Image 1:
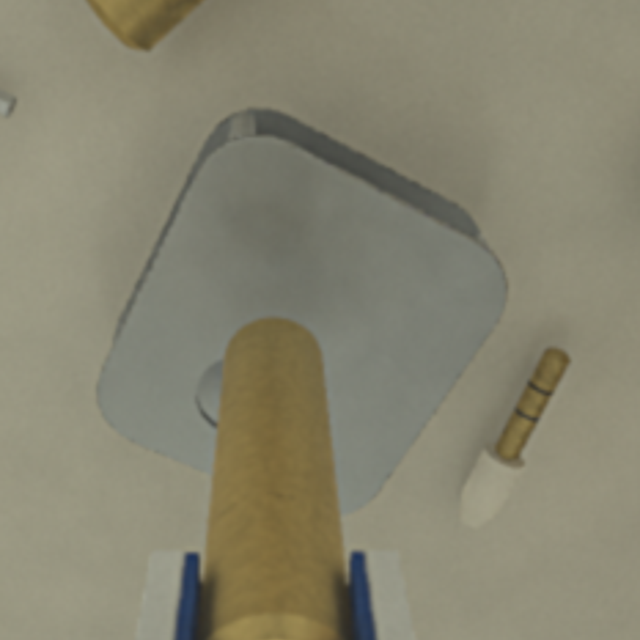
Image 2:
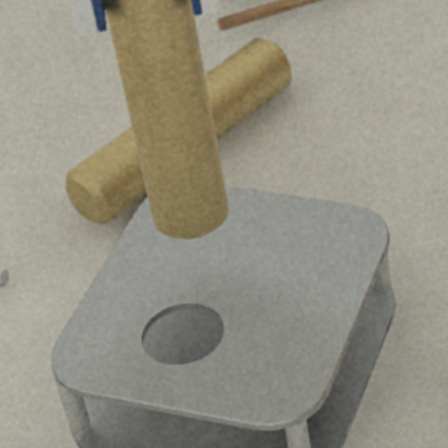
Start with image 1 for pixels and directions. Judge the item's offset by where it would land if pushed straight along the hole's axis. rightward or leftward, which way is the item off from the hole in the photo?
rightward
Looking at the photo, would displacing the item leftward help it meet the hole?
Yes
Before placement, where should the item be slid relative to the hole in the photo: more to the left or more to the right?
It should be slid more to the left.
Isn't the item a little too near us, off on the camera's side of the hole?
Yes
